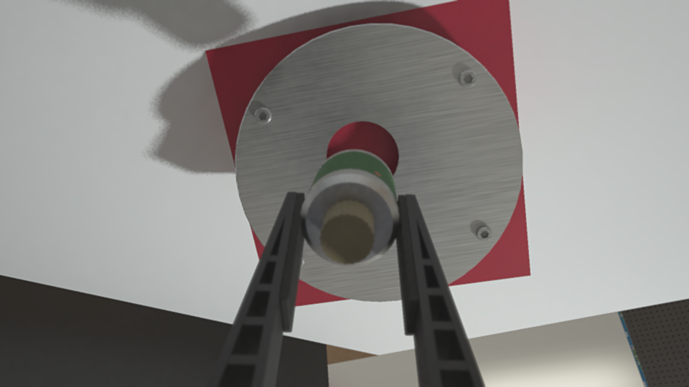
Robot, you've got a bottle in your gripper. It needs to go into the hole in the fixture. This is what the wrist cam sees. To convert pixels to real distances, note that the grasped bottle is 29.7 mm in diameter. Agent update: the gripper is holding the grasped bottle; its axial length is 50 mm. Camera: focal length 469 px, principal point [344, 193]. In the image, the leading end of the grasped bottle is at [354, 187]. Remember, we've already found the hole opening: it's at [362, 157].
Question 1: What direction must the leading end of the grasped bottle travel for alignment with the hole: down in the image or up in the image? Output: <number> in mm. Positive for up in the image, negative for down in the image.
4.9

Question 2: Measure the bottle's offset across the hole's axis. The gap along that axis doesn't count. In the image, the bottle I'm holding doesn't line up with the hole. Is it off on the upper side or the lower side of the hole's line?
lower
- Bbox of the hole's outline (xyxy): [326, 121, 399, 192]
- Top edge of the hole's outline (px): [362, 121]
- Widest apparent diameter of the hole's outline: 73 px
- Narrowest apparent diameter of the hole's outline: 71 px
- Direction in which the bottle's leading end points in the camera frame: [0.06, -0.29, 0.95]
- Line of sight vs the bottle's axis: 17°

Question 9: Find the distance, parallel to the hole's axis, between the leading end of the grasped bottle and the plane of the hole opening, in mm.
Hard to tell from nearly end-on: roughly 25 to 46 mm. A side view would help.
